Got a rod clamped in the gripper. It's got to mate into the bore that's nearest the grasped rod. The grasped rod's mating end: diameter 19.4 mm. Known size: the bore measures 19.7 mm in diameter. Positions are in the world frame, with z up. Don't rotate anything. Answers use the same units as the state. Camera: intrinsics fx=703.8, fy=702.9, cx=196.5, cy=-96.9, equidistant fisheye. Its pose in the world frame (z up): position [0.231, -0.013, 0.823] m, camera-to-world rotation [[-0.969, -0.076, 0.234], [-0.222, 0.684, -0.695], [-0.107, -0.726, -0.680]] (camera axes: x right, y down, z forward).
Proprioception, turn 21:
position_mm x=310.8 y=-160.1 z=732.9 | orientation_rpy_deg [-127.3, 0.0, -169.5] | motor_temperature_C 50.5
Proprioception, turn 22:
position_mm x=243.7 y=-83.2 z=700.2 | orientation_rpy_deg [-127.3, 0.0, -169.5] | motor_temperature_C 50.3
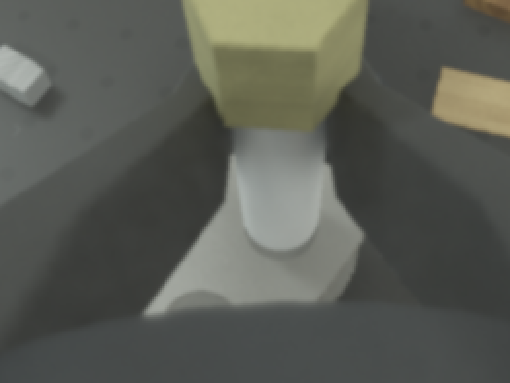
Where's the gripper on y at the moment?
-83.2 mm
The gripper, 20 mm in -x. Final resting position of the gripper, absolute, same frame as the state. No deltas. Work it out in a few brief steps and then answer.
Now at x=243.7 y=-83.2 z=700.2
Move by x=-20.0 y=0.0 z=0.0
x: 243.7 - 20.0 = 223.7
y: -83.2 + 0.0 = -83.2
z: 700.2 + 0.0 = 700.2
Final answer: x=223.7 y=-83.2 z=700.2
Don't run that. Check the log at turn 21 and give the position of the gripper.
x=310.8 y=-160.1 z=732.9
